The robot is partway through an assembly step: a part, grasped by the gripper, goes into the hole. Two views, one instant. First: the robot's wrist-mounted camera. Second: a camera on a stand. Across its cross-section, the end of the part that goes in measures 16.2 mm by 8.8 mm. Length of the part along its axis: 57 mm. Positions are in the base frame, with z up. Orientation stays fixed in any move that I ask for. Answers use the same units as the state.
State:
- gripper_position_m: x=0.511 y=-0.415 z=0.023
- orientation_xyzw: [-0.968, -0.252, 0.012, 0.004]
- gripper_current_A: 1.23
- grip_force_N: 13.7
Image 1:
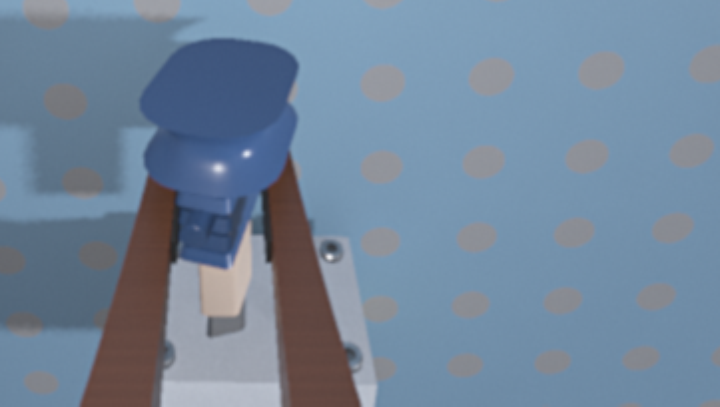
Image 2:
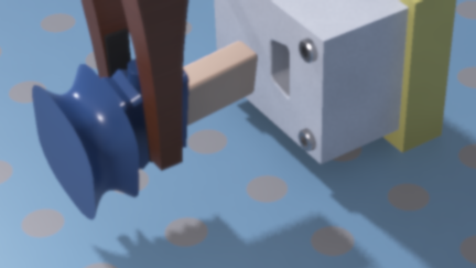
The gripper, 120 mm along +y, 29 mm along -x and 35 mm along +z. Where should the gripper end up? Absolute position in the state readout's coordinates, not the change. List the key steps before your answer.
Now at x=0.511 y=-0.415 z=0.023
Move by x=-0.029 y=0.120 z=0.035
x: 0.511 - 0.029 = 0.482
y: -0.415 + 0.120 = -0.295
z: 0.023 + 0.035 = 0.058
So: x=0.482 y=-0.295 z=0.058
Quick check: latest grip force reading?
13.7 N
